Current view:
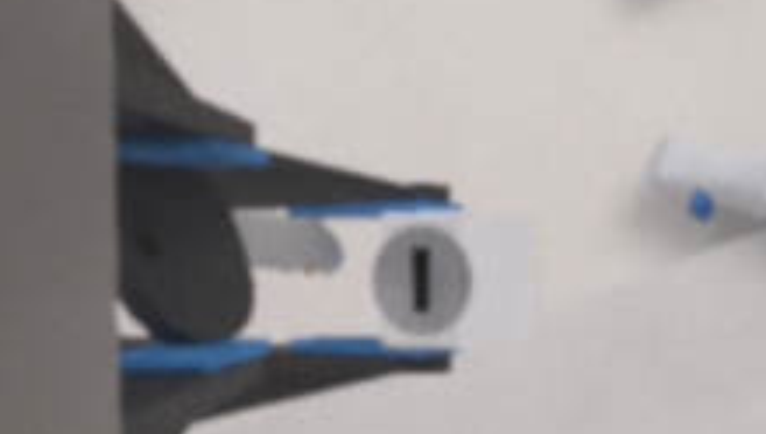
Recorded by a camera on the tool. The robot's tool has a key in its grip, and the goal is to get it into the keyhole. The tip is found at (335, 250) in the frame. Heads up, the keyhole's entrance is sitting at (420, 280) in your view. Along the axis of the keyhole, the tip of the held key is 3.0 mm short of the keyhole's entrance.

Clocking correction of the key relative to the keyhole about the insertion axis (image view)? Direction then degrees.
CW 22 deg
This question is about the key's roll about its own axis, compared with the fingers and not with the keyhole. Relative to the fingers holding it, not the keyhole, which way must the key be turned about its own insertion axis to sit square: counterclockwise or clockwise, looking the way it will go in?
Clockwise
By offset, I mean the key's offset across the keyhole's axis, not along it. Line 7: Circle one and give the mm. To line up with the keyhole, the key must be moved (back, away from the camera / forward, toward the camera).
Forward, toward the camera, 10 mm
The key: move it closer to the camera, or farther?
Closer
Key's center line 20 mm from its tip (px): (248, 248)
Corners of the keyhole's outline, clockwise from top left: (411, 247), (429, 247), (430, 313), (412, 313)
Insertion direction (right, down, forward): [0.53, 0.00, 0.85]
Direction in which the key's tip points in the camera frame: [0.53, 0.01, 0.85]
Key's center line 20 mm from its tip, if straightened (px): (249, 250)
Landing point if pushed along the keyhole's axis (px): (346, 250)
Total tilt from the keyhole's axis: 1°
